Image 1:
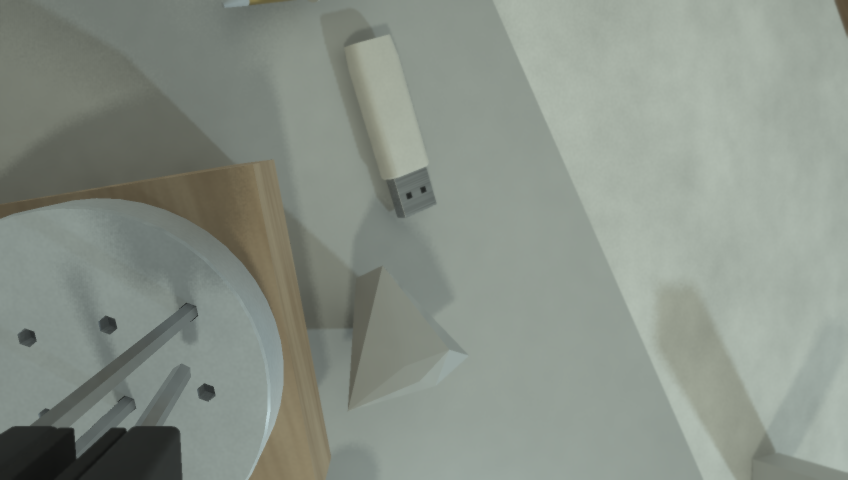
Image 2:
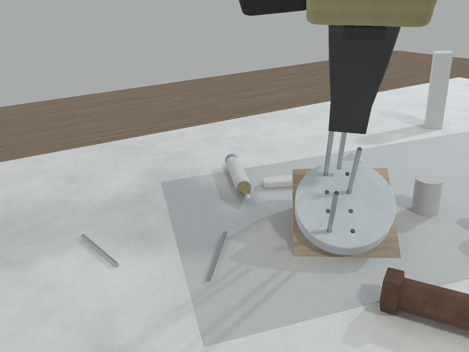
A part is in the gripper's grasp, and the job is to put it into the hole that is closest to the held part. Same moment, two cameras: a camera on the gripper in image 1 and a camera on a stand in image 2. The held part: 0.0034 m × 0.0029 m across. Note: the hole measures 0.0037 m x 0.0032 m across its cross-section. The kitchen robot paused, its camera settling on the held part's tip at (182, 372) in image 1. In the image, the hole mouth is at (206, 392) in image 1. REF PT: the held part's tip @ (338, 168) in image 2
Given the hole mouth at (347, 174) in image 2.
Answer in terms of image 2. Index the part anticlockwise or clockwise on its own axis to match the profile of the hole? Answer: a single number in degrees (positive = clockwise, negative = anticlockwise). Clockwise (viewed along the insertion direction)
-9

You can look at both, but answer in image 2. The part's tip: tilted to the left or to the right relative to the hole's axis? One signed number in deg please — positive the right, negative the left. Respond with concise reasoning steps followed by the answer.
Tip at (338, 168)
30 mm back along its center line: (342, 140)
If it were straight, that would be at (343, 144)
The difference has a component of 1.0 px to the left
At about 1.54 px/mm, that's 1.0 / 1.54 = 0.6 mm
Its back end leans asin(0.6 / 30) = 1° that way, so its tip points to the right
So: 1

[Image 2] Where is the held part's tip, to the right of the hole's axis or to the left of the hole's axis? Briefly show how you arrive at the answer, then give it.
Tip at (338, 168), hole at (347, 174)
Gap along the axis ≈ 8.5 mm
Pushed straight in, it lands at (337, 174)
Its miss has a component of 9.5 px to the left
Scale that way ≈ 1.39 px/mm
Offset = 9.5 / 1.39 = 6.8 mm
So: Left

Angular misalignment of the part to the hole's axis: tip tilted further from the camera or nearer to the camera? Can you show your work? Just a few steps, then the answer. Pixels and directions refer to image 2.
If it were straight, the part would be seen about 33° from end-on
It's seen about 39° from end-on
Its back end leans 39 - 33 = 6° further from the camera, so its tip points nearer to the camera
So: Nearer
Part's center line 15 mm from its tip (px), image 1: (162, 403)
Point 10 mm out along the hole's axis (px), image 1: (189, 413)
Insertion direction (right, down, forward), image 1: [-0.01, -0.16, 0.99]
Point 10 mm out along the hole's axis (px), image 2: (349, 166)
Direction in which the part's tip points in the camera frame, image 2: [0.11, 0.61, 0.79]
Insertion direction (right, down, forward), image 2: [0.12, 0.51, 0.85]
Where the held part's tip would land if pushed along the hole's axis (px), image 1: (196, 356)

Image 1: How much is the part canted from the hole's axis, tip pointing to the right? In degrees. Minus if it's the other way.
-7

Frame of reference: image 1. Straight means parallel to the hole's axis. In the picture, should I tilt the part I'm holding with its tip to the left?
No
